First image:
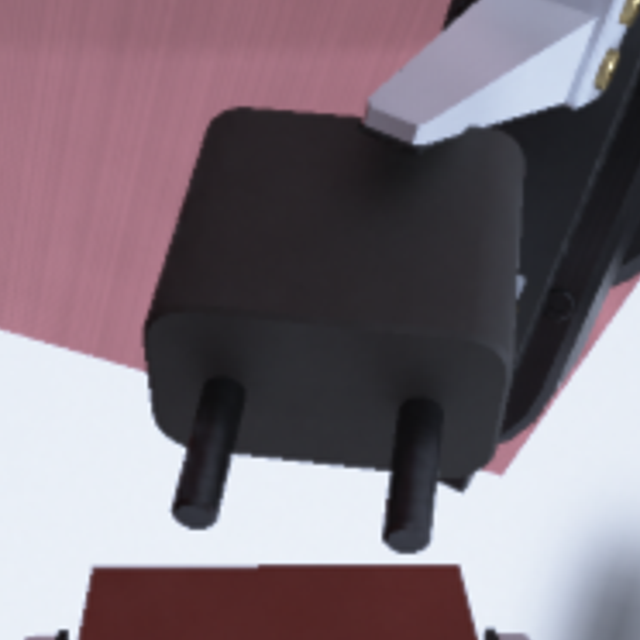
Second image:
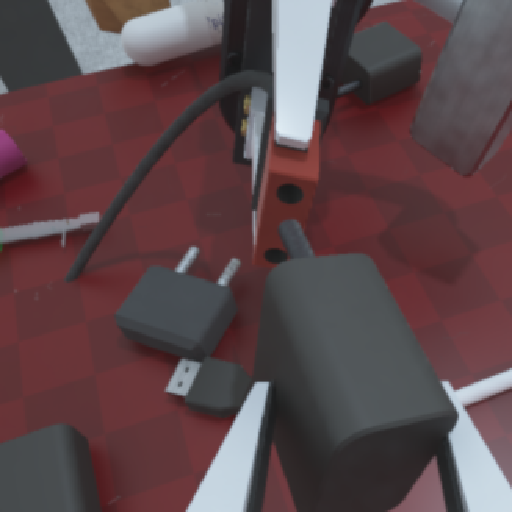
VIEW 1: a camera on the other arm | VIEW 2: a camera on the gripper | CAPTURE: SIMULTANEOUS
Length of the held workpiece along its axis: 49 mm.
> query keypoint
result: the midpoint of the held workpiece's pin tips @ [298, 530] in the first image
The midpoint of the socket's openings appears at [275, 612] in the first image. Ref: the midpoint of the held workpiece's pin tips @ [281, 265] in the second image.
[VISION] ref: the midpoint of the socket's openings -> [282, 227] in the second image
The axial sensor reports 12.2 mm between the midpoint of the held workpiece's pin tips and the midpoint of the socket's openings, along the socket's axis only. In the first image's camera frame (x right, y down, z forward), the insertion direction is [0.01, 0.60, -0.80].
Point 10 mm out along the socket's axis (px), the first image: [274, 544]
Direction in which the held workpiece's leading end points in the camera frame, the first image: [-0.15, 0.81, -0.56]
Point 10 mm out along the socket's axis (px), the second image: [279, 263]
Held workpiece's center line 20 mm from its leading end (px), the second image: [314, 340]
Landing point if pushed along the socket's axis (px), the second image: [284, 220]
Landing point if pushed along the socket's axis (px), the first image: [303, 610]

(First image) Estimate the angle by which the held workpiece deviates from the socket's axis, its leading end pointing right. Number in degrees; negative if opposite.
-10

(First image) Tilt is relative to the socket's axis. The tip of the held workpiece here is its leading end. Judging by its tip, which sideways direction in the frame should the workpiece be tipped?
Right

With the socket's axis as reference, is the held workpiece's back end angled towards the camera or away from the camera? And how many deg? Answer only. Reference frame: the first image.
18° towards

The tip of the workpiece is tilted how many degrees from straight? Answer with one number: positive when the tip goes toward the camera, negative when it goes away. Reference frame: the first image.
-18°

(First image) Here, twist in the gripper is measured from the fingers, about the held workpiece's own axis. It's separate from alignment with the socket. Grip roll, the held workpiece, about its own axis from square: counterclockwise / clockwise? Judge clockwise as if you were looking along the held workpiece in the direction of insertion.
Clockwise

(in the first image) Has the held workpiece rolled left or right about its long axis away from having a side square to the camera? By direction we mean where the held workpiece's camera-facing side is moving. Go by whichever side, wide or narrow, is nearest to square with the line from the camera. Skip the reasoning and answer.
Left

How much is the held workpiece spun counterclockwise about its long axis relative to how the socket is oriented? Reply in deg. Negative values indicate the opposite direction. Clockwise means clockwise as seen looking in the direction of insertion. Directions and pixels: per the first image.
1
